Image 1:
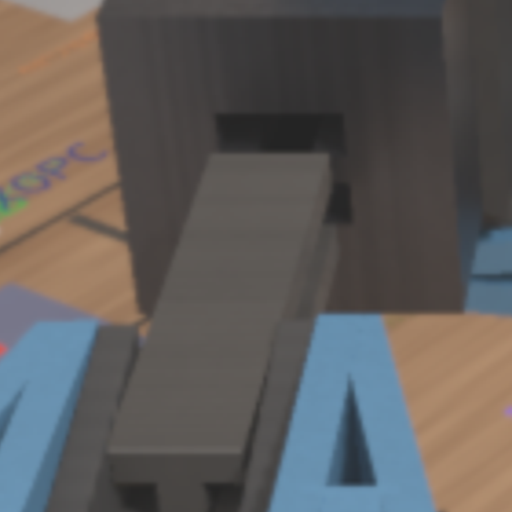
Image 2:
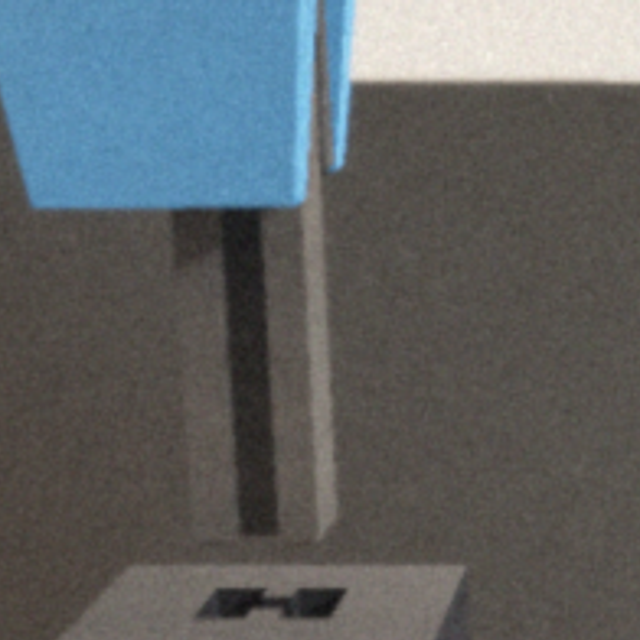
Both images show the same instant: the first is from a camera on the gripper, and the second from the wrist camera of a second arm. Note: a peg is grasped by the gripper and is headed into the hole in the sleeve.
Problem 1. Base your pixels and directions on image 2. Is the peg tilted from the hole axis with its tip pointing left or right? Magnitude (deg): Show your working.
Tip at (266, 531)
10 mm back along its center line: (256, 358)
If it were straight, that would be at (256, 358)
The difference has a component of 0.0 px right
At about 17.87 px/mm, that's 0.0 / 17.87 = 0.0 mm
Its rear end leans asin(0.0 / 10) = 0° that way
Final answer: 0°

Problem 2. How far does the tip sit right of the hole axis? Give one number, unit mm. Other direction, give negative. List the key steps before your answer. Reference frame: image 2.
Tip at (266, 531), hole at (272, 602)
Gap along the axis ≈ 4.3 mm
Pushed straight in, it lands at (270, 603)
Its miss has a component of 1.3 px left
Scale that way ≈ 17.32 px/mm
Offset = 1.3 / 17.32 = 0.1 mm
Final answer: -0.1
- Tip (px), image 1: (275, 204)
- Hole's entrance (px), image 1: (284, 169)
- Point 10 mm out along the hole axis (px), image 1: (259, 251)
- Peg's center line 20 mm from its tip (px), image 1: (219, 384)
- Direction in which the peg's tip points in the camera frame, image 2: [0.00, 0.94, 0.33]
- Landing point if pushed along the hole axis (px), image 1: (286, 170)
